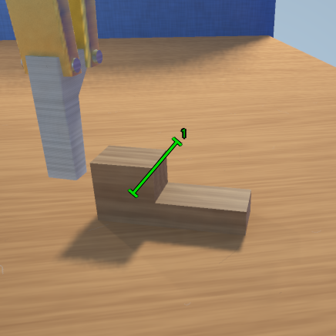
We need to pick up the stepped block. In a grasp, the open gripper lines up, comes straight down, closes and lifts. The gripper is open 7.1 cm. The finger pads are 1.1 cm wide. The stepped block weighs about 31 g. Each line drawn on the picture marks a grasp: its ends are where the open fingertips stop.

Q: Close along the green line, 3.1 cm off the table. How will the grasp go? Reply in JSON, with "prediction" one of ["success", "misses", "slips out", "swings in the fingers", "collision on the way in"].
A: {"prediction": "success"}
